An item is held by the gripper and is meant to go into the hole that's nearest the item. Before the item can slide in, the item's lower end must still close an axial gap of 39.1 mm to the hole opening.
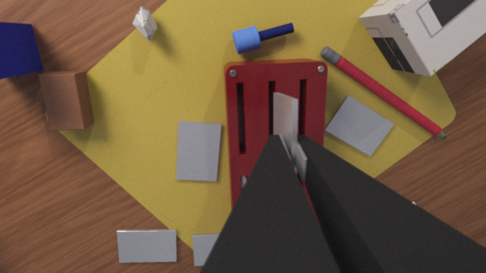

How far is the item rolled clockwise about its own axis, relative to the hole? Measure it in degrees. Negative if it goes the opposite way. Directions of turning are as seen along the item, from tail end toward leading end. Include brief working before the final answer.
Across its leading end, its midline runs from (275,175) to (275,92)
Matched to the hole, that would run from (276,175) to (274,92)
So it's rolled about 1° clockwise
Answer: 1

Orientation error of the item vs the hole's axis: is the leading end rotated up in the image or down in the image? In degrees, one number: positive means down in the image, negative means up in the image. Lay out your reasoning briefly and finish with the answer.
Leading end at (275,135)
30 mm back along its center line: (290,148)
If it were straight, that would be at (287,153)
The difference has a component of 4.3 px up in the image
At about 1.73 px/mm, that's 4.3 / 1.73 = 2.5 mm
Its tail end leans asin(2.5 / 30) = 5° that way, so its leading end points down in the image
Answer: 5

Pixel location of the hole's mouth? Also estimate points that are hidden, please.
(272,118)

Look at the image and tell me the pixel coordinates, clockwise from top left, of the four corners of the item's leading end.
(273,92), (278,92), (277,175), (273,175)

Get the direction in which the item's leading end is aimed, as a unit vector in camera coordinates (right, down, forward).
[-0.16, -0.24, 0.96]

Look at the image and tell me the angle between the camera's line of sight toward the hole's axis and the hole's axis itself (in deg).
19

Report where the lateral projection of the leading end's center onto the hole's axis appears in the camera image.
(284,134)

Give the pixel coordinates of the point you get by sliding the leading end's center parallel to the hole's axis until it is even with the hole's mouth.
(264,119)
